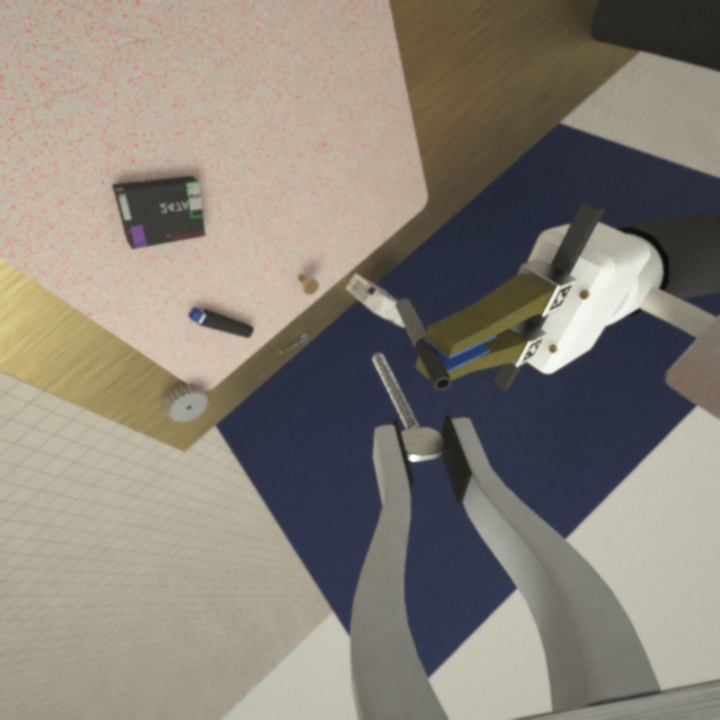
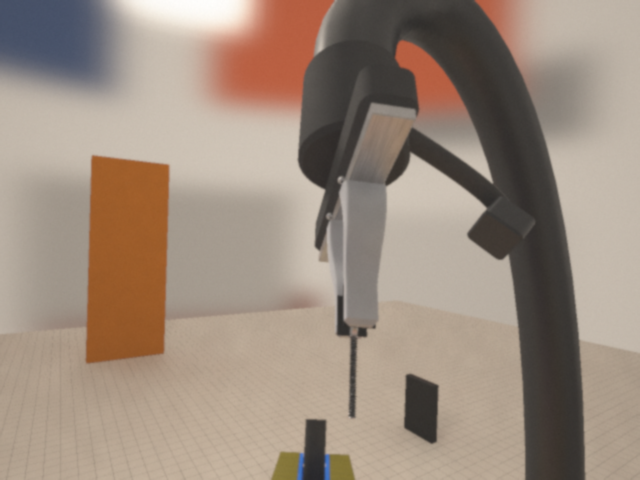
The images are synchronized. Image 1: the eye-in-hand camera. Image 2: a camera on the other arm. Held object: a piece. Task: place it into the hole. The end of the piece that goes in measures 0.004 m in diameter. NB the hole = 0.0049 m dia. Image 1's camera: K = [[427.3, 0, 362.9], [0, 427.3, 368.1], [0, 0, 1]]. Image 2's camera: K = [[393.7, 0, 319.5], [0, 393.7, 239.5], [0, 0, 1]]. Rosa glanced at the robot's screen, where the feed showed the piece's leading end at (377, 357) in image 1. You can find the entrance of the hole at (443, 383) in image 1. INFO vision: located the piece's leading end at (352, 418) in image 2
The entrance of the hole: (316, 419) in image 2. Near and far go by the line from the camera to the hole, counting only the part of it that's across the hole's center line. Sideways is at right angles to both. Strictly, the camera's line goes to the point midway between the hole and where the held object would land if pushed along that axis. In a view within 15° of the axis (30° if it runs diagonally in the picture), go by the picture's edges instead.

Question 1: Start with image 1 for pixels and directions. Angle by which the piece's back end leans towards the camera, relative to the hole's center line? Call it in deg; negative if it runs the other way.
-2
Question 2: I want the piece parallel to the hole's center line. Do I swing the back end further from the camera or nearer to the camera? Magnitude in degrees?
2 deg nearer
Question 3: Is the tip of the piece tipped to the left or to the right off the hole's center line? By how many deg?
4 deg left
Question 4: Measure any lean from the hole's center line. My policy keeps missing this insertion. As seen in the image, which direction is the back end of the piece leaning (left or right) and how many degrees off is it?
Right, 4 degrees
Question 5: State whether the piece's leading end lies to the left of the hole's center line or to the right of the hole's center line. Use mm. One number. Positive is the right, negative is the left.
-17.7
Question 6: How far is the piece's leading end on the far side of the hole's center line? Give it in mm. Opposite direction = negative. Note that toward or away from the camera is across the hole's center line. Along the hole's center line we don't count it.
-28.3
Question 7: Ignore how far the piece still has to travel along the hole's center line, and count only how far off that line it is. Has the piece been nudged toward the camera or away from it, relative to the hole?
Toward it
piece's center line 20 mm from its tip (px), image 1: (397, 397)
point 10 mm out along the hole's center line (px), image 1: (452, 402)
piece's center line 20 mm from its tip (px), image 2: (353, 368)
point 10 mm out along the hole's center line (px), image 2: (317, 388)
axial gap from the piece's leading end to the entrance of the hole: 1.0 mm
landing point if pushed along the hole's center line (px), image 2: (351, 421)
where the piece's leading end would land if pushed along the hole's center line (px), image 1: (377, 355)
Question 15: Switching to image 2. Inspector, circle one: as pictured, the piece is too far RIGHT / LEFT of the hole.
Right
